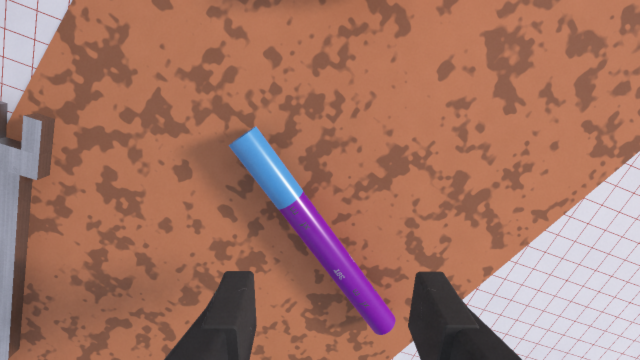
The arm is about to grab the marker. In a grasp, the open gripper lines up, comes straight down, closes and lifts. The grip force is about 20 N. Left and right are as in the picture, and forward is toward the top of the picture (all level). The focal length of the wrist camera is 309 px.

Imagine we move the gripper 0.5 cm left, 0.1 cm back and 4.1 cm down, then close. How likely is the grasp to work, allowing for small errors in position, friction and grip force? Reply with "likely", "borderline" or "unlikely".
unlikely

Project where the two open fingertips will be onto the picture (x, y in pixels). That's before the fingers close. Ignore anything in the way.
(259, 244) and (376, 245)

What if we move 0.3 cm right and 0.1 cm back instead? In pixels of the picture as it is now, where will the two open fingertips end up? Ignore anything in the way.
(264, 302) and (419, 302)

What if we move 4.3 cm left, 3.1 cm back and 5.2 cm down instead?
(197, 282) and (302, 282)
